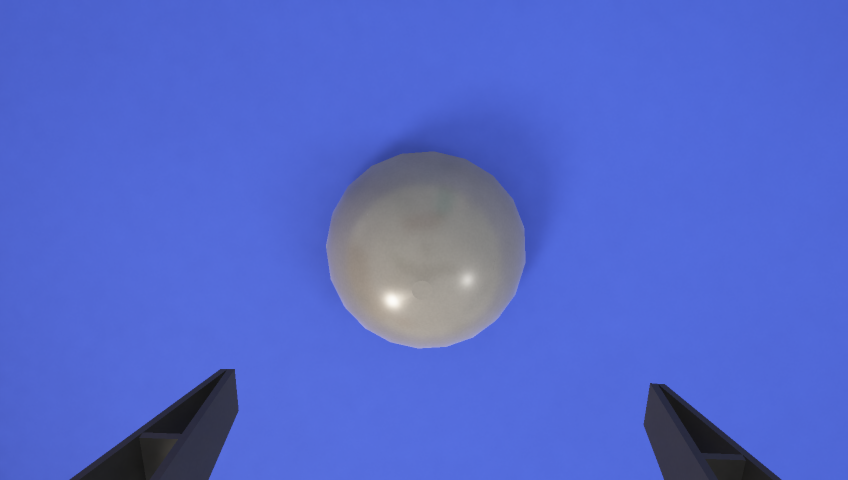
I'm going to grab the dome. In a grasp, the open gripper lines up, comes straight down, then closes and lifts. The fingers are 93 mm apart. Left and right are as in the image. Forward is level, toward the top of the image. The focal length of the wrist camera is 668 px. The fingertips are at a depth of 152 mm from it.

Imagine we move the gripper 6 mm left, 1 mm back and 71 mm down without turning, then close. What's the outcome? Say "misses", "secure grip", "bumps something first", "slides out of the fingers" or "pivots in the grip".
slides out of the fingers

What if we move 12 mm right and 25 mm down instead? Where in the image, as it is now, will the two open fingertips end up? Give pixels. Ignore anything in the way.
(309, 337) and (666, 349)

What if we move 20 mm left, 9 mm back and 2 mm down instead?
(159, 415) and (552, 429)
